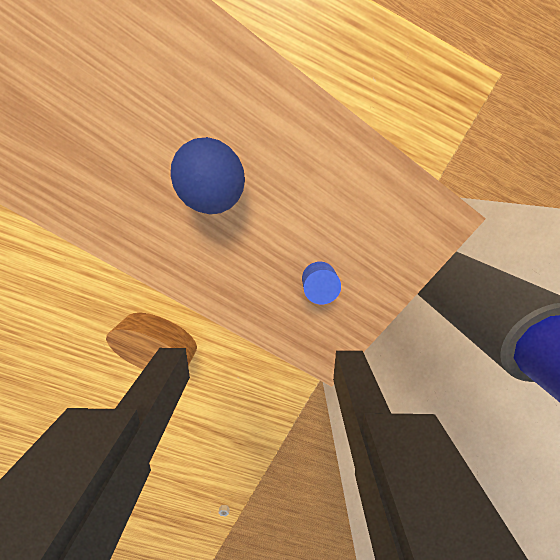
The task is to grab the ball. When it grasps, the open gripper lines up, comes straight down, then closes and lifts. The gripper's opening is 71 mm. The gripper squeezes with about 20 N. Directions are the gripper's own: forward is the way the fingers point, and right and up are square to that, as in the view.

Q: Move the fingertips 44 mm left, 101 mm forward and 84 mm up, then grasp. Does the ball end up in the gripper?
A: Yes.
